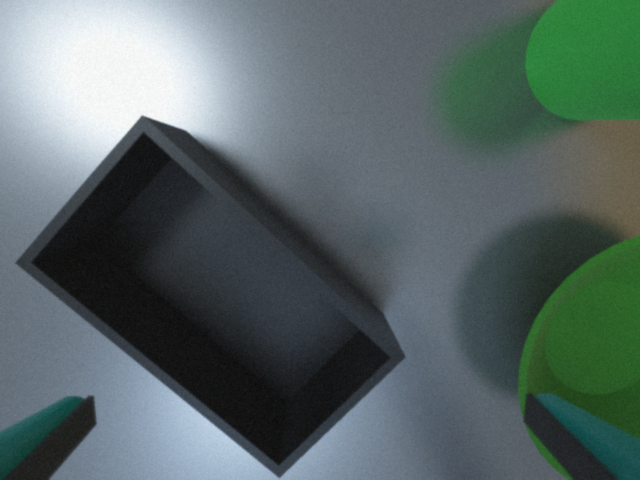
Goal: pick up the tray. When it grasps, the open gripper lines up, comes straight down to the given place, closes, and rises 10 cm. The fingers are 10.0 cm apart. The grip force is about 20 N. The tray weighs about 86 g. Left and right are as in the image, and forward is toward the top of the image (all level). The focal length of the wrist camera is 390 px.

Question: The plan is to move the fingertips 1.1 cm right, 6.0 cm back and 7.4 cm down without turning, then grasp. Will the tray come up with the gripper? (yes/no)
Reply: no

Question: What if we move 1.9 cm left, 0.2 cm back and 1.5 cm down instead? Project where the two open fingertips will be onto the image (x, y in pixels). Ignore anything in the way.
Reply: (54, 383) and (424, 381)
